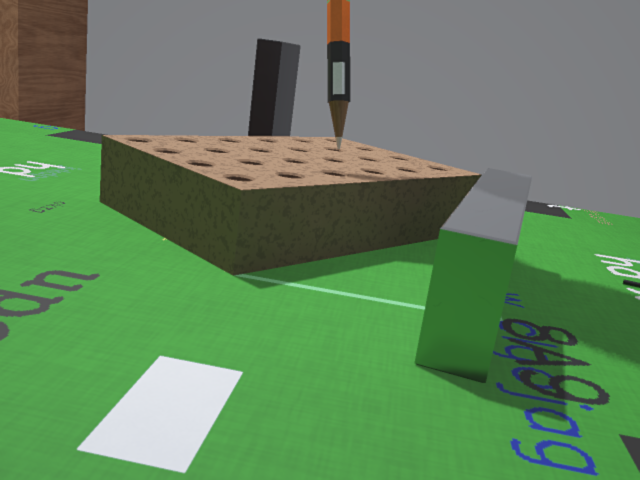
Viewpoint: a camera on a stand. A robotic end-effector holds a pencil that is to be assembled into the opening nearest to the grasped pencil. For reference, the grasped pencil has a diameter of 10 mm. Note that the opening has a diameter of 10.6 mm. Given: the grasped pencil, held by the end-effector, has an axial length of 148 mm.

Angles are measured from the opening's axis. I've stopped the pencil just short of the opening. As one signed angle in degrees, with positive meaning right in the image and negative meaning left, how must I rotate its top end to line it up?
8.1°

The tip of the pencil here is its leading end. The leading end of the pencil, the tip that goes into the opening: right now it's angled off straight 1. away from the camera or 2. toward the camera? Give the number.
2

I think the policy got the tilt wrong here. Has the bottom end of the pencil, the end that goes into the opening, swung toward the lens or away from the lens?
toward

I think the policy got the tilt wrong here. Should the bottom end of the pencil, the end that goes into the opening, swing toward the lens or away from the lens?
away
